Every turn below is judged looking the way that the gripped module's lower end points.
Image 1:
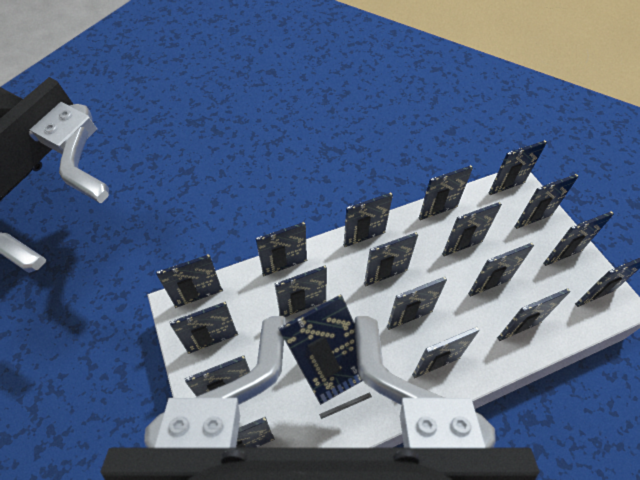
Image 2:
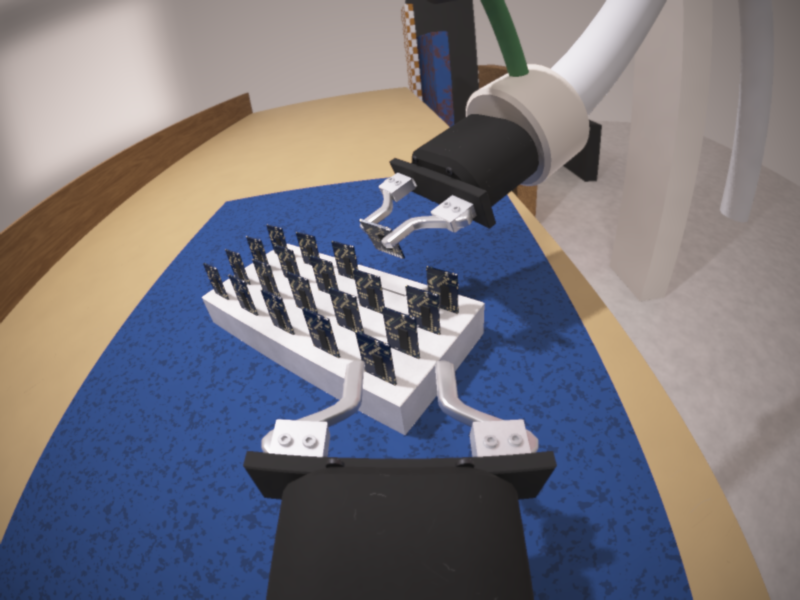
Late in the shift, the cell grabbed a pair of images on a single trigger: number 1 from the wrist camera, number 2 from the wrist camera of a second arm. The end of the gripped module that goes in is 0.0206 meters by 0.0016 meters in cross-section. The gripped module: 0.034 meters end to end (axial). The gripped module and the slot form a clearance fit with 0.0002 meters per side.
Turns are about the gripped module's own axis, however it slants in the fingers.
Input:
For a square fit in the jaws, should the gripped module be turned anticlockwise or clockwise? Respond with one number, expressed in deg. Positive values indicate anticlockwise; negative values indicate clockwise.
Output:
-20
